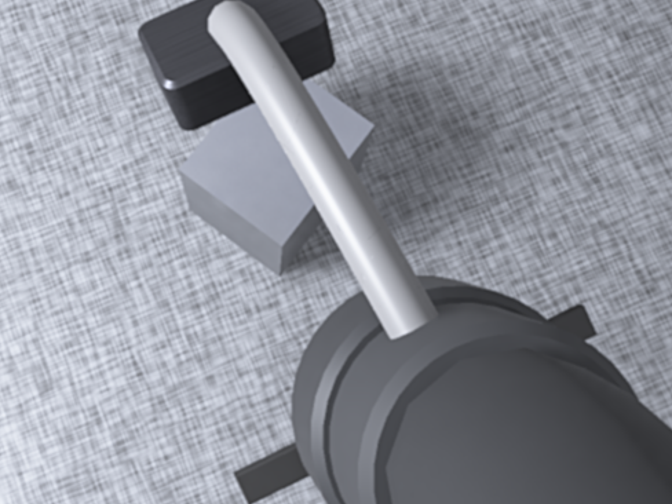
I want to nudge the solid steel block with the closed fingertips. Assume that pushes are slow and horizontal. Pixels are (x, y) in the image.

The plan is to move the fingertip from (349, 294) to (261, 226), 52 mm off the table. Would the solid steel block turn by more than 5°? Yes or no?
Yes

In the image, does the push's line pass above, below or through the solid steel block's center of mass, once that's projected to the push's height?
Below it

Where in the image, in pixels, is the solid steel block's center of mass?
(276, 170)

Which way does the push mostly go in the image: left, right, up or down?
left
